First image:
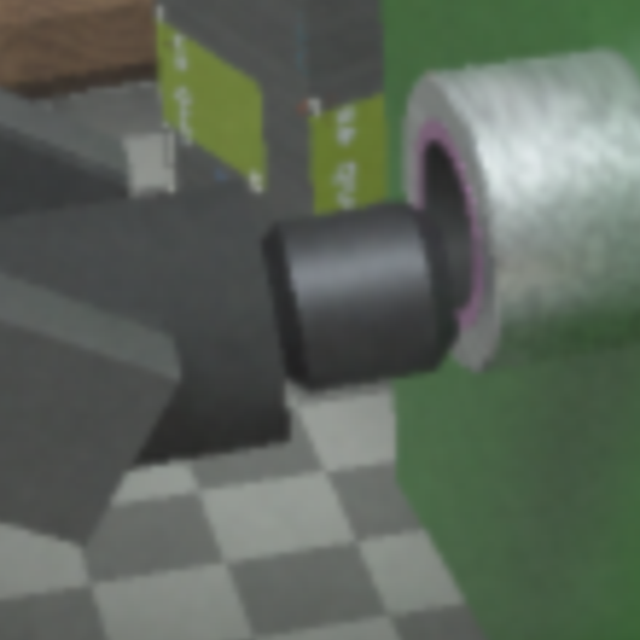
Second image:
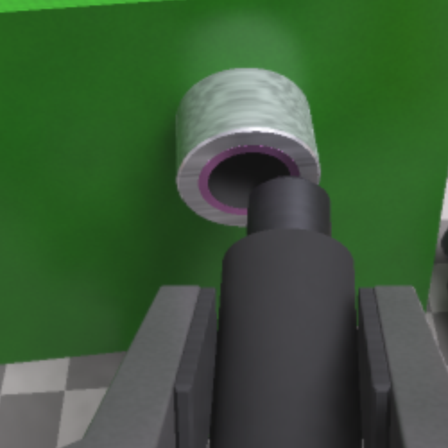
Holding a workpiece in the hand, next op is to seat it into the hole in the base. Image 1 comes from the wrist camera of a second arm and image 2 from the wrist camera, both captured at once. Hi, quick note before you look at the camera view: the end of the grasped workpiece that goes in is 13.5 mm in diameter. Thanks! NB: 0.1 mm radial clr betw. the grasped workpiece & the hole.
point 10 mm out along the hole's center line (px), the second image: [254, 228]

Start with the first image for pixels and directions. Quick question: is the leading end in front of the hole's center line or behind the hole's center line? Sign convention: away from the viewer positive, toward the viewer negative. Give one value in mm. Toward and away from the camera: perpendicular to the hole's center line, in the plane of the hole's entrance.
-4.8
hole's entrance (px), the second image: [249, 181]
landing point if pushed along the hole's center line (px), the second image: [287, 183]
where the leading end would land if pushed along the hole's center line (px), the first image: [473, 277]
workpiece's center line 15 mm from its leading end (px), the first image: [252, 314]

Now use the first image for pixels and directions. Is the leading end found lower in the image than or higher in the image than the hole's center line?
lower
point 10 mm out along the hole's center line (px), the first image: [324, 244]

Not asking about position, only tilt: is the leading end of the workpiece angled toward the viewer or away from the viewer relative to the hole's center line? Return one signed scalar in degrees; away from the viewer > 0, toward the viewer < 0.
-8

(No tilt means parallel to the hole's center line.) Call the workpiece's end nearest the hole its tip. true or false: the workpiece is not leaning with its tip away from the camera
true

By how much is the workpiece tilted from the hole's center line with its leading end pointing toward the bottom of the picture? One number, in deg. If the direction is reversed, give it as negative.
0

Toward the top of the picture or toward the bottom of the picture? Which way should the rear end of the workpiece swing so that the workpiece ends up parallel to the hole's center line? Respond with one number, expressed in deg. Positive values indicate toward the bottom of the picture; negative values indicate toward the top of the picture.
0
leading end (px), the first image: [445, 282]
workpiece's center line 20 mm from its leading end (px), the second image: [287, 300]
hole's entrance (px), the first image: [447, 224]
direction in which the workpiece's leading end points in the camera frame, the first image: [0.96, -0.19, 0.22]
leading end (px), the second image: [289, 193]
